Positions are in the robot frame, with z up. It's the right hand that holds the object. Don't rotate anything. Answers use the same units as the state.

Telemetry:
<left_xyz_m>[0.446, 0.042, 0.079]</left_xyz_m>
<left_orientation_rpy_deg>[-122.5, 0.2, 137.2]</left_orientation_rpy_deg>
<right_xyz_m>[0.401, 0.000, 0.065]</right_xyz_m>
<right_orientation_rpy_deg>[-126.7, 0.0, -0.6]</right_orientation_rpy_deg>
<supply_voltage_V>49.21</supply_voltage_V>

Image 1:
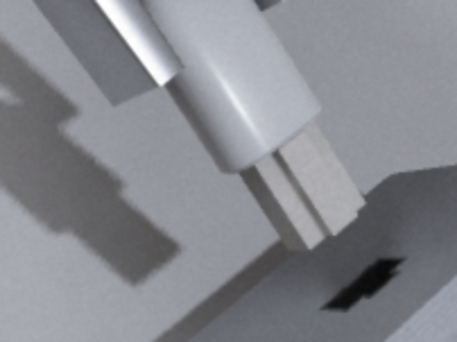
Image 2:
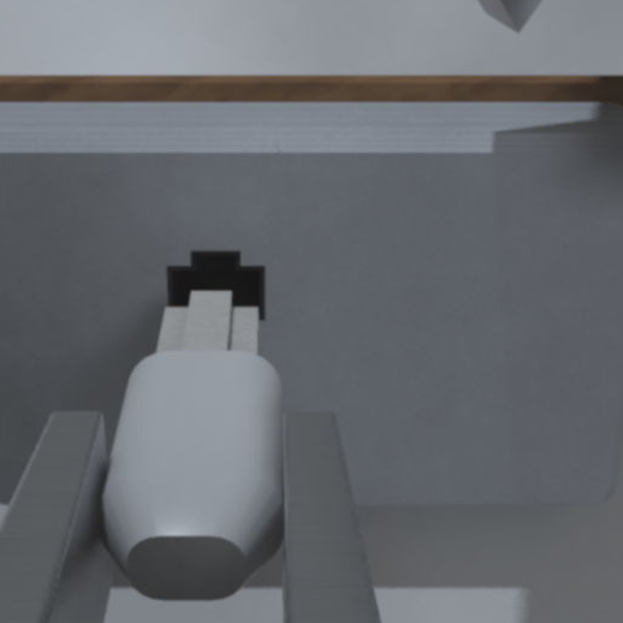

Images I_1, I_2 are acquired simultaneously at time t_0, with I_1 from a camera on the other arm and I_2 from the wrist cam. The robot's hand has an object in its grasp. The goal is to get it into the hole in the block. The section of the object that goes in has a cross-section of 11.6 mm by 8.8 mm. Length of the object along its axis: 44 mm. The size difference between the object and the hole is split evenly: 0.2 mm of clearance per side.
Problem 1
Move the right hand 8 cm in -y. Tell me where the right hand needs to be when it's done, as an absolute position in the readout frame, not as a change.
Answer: [0.401, -0.080, 0.065]
